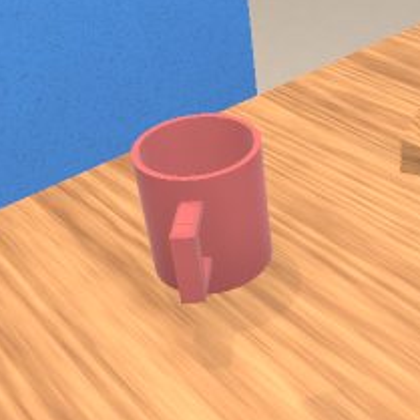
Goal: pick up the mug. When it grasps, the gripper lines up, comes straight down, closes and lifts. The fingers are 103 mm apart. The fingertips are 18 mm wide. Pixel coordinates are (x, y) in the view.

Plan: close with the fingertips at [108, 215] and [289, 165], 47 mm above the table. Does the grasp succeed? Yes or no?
Yes
